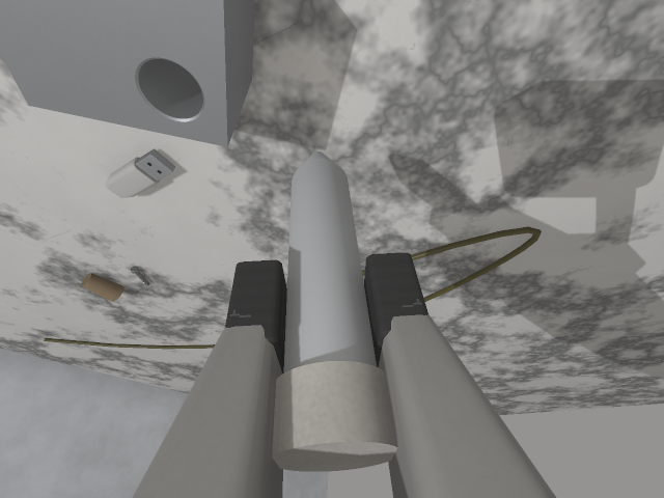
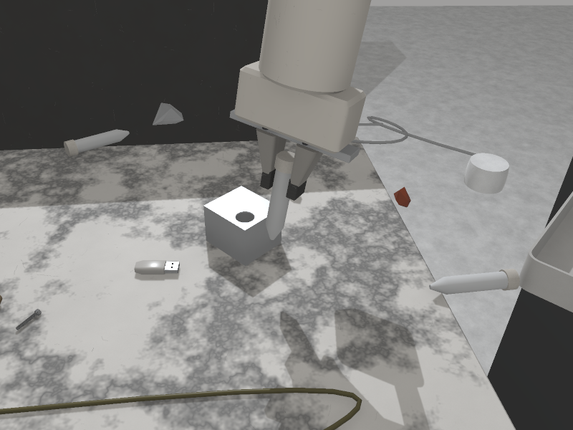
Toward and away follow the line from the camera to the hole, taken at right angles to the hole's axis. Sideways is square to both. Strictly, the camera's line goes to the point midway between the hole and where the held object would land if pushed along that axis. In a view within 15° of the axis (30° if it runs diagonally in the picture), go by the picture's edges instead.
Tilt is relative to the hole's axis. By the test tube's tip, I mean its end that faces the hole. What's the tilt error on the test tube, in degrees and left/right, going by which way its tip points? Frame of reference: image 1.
2° left
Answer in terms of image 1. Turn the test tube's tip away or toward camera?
toward
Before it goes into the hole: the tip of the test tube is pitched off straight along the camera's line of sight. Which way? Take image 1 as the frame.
Away from the lens
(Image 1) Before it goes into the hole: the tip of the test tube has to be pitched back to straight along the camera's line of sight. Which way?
Toward the lens
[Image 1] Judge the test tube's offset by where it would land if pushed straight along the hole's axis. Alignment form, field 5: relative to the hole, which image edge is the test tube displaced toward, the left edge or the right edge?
Right edge
